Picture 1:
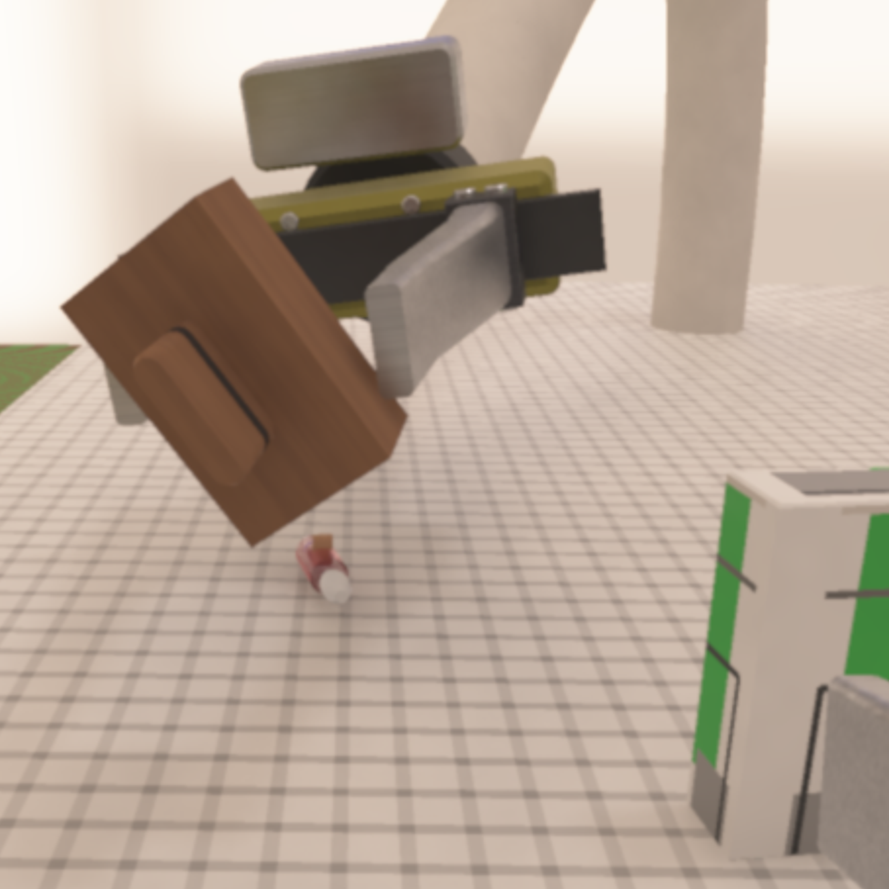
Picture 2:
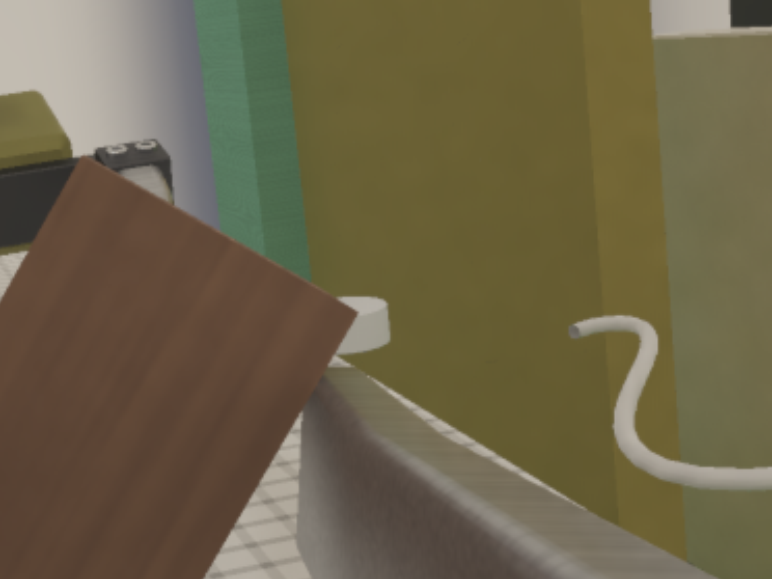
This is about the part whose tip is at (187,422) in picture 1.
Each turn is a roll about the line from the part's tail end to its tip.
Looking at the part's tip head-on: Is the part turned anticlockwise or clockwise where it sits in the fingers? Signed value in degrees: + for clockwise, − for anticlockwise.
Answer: -28
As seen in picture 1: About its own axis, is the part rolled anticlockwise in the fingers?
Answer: Yes
